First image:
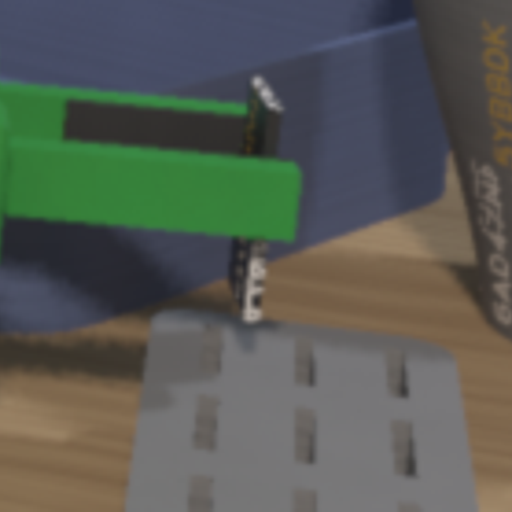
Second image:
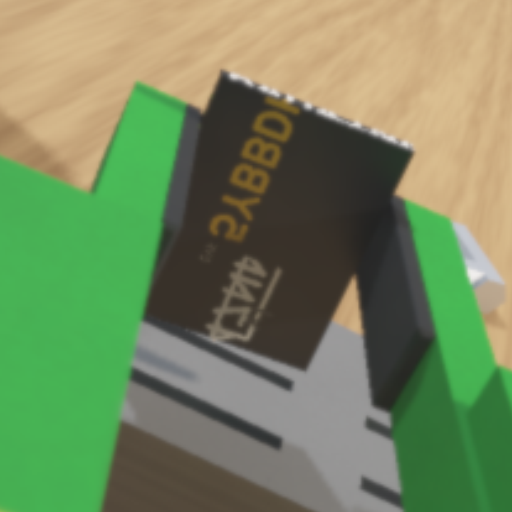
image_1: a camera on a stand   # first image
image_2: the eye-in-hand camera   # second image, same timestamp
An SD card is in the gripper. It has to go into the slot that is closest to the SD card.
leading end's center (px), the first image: [242, 302]
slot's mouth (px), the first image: [212, 348]
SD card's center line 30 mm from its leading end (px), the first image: [264, 105]
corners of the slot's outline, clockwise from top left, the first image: [204, 324], [223, 326], [220, 374], [199, 371]
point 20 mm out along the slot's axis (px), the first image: [225, 219]
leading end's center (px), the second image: [216, 336]
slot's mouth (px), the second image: [190, 401]
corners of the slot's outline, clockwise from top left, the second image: [101, 351], [283, 438], [280, 451], [95, 363]
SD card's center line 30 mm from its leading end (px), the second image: [312, 125]
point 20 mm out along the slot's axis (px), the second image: [259, 270]
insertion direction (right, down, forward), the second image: [-0.43, 0.83, 0.36]
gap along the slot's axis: 8 mm
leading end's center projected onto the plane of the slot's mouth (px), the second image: [191, 383]
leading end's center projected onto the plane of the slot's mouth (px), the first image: [237, 350]

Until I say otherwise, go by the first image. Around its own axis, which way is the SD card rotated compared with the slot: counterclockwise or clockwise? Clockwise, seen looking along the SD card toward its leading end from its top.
counterclockwise

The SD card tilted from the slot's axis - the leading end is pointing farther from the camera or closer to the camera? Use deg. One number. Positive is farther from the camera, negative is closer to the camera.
-3

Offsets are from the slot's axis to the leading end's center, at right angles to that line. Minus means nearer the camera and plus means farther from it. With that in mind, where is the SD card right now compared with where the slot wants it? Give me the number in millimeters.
+1 mm

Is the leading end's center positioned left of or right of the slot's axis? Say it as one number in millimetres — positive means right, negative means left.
4
